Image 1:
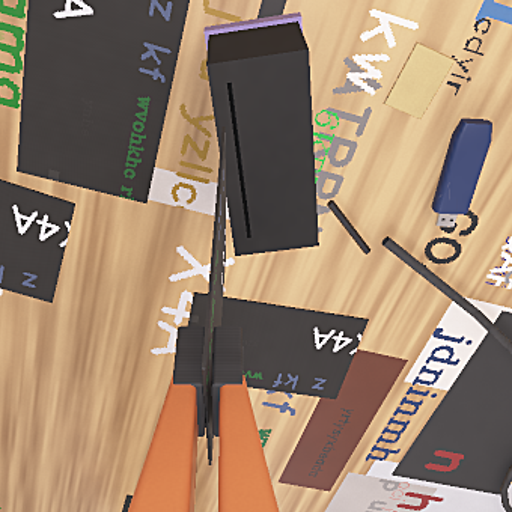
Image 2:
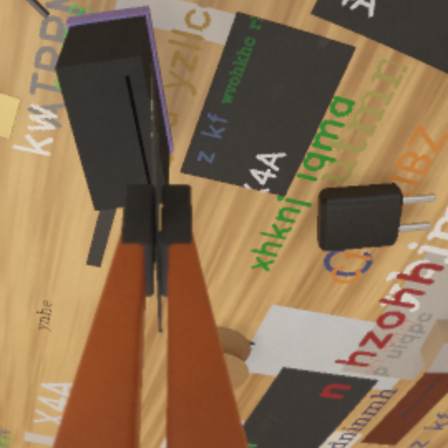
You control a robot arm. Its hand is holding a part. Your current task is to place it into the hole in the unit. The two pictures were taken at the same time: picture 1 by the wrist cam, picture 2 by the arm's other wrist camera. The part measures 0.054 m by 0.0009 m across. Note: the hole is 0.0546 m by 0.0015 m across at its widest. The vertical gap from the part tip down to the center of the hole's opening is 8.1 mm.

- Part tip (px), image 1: [224, 195]
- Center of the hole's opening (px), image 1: [240, 166]
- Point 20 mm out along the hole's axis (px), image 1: [241, 192]
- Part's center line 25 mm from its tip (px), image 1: [220, 250]
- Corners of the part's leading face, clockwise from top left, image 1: [222, 130], [225, 130], [226, 248], [223, 248]
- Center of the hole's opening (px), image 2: [140, 137]
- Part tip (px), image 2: [152, 135]
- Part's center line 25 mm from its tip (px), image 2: [154, 157]
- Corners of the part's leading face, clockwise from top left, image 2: [150, 66], [153, 66], [155, 200], [152, 200]
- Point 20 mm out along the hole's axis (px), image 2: [137, 169]
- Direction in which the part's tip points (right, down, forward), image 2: [-0.05, -0.41, 0.91]
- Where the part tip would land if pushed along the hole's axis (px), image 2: [153, 123]
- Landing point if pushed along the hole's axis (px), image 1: [224, 184]

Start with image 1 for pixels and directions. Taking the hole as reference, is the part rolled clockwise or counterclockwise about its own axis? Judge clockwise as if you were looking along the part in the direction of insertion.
Clockwise

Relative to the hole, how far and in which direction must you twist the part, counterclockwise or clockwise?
Twist it 8° counterclockwise.

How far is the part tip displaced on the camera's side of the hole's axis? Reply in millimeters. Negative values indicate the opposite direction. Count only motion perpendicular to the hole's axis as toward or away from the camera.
-6.3

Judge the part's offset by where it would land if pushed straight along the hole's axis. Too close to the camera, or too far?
Too far.

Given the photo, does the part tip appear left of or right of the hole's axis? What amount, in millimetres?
5.5 mm left

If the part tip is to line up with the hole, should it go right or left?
Right

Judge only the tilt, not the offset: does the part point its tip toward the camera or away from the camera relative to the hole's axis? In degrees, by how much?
17° toward

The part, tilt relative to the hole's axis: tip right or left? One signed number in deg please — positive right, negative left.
4

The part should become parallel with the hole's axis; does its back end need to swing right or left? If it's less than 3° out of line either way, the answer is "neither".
Right

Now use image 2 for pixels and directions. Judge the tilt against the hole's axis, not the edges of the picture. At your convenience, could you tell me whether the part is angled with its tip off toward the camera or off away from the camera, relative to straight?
Away

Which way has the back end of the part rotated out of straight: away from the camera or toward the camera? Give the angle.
Toward the camera, 17°
